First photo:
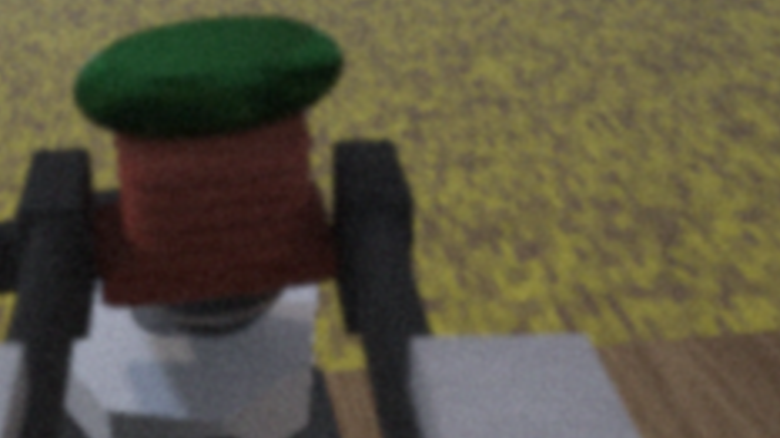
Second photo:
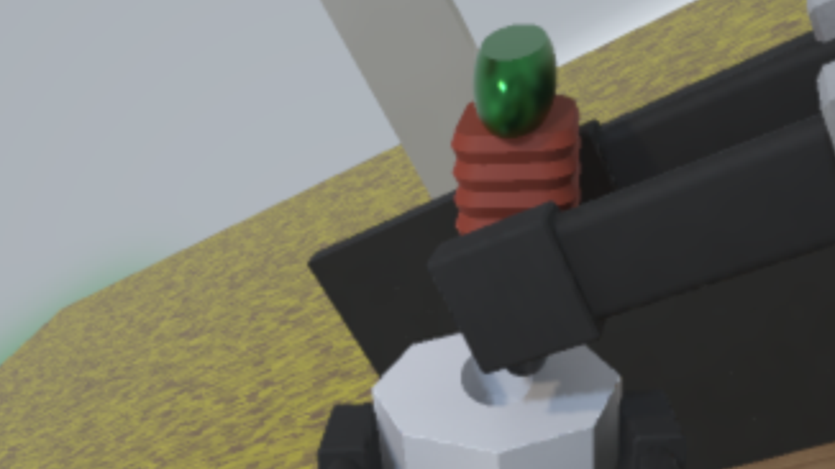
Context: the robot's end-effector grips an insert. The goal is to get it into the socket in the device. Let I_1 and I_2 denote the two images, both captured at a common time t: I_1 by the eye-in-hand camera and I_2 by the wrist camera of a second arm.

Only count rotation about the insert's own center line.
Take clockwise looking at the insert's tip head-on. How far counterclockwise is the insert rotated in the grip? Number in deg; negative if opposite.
-7
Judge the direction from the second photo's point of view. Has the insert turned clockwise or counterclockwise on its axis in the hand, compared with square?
Counterclockwise
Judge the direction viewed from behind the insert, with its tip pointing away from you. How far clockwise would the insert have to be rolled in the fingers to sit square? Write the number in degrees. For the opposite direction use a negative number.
+7
